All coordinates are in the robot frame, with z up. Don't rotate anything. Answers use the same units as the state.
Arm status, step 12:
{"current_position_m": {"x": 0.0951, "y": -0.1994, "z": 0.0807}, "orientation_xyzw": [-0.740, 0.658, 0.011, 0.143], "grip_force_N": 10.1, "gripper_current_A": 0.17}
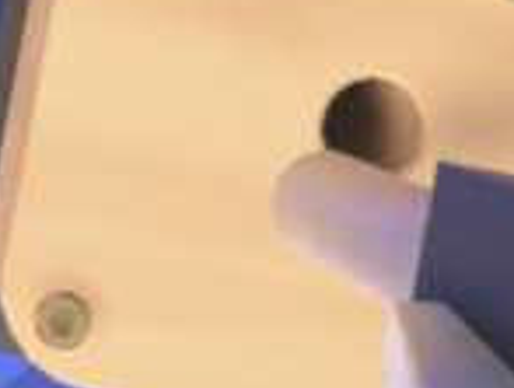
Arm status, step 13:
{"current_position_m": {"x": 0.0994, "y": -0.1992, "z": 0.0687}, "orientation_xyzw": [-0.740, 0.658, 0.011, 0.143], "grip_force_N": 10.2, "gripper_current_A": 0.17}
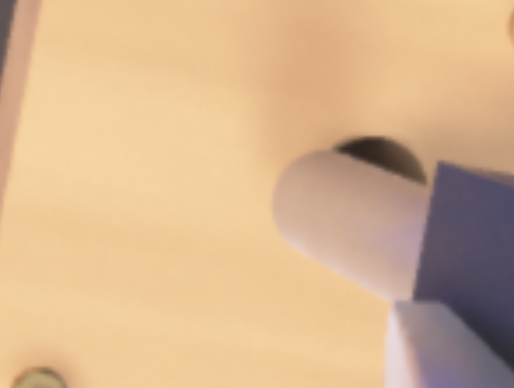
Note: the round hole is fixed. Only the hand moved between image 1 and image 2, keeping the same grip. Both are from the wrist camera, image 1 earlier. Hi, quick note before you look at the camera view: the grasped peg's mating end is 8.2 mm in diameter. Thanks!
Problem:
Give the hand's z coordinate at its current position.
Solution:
0.0687 m
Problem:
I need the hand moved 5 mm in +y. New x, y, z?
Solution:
{"x": 0.0994, "y": -0.1942, "z": 0.0687}
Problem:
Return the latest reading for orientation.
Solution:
[-0.740, 0.658, 0.011, 0.143]
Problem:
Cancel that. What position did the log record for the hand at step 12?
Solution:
{"x": 0.0951, "y": -0.1994, "z": 0.0807}
